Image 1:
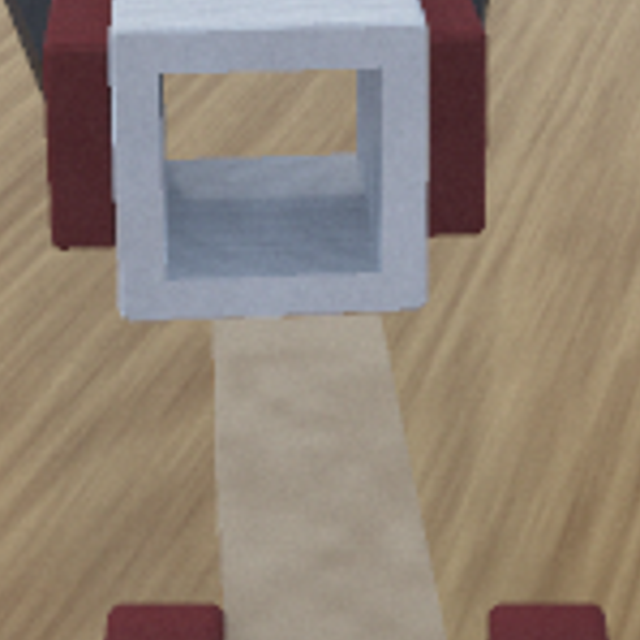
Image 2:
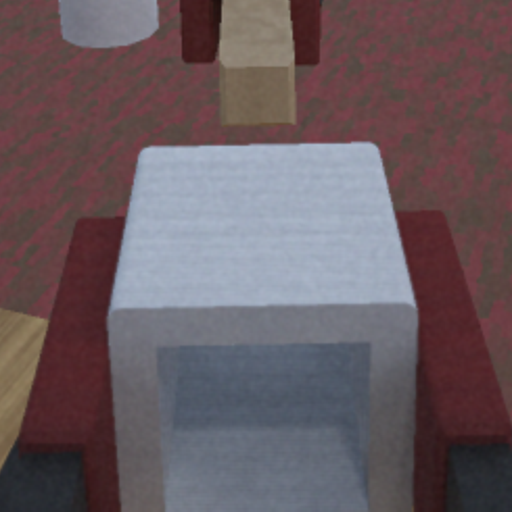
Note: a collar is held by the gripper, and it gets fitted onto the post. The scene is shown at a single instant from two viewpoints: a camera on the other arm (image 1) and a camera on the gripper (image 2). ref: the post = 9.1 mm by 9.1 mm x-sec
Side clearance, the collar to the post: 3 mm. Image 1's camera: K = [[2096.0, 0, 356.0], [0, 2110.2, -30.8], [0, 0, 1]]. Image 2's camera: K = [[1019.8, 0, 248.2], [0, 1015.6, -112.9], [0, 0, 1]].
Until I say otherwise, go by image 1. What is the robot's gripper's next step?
It's lined up and straight, so push it straight on.
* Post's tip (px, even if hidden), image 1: (296, 385)
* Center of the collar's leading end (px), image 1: (272, 175)
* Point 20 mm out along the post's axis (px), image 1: (279, 233)
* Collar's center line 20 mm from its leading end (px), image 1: (260, 73)
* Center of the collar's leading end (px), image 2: (260, 246)
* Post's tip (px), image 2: (257, 95)
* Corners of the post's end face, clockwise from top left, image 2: (225, 67), (288, 66), (289, 122), (227, 123)
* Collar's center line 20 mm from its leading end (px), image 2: (264, 414)
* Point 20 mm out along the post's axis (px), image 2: (259, 189)
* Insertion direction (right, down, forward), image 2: [0.00, -0.28, 0.96]
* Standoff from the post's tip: 29 mm
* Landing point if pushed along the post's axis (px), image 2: (257, 95)
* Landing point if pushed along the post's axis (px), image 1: (296, 385)
